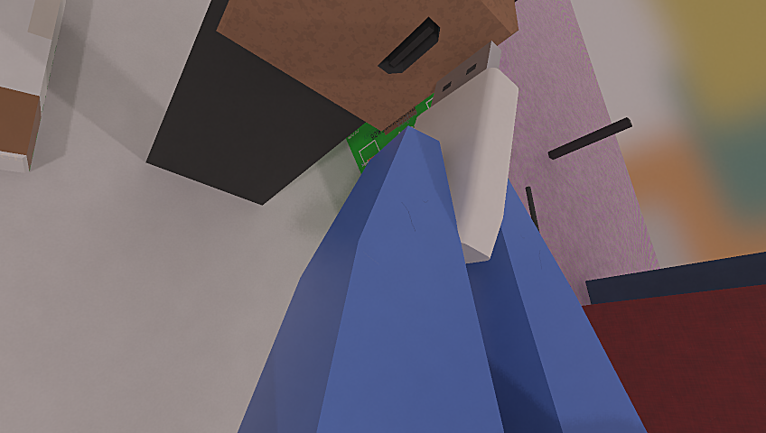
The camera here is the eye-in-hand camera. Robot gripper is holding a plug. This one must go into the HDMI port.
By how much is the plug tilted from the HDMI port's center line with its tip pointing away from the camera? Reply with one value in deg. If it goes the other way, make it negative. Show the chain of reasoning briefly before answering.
If it were straight, the plug would be seen about 41° from end-on
It's seen about 42° from end-on
Its rear end leans 42 - 41 = 1° farther from the camera, so its tip points closer to the camera
Answer: -1
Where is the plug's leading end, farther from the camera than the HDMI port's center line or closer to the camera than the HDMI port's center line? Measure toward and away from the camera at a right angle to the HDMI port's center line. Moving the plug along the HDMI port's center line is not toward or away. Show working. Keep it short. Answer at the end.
Tip at (470, 69), HDMI port at (410, 50)
Gap along the axis ≈ 2.9 mm
Pushed straight in, it lands at (469, 58)
Its miss has a component of 12.3 px farther from the camera
Scale that way ≈ 4.35 px/mm
Offset = 12.3 / 4.35 = 2.8 mm
Answer: farther
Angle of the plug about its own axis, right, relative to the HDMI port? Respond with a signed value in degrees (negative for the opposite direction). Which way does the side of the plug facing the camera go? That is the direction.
-4
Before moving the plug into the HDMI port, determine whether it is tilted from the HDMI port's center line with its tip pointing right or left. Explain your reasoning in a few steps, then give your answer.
Tip at (470, 69)
20 mm back along its center line: (453, 152)
If it were straight, that would be at (474, 153)
The difference has a component of 21.5 px left
At about 6.05 px/mm, that's 21.5 / 6.05 = 3.6 mm
Its rear end leans asin(3.6 / 20) = 10° that way, so its tip points right
Answer: right
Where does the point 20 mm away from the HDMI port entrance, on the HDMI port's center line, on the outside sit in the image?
(405, 131)
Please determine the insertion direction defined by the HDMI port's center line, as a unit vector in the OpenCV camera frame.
[0.07, -0.89, 0.44]
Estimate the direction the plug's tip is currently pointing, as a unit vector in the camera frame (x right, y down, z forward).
[0.24, -0.88, 0.40]
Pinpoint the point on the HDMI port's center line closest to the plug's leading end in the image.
(409, 61)
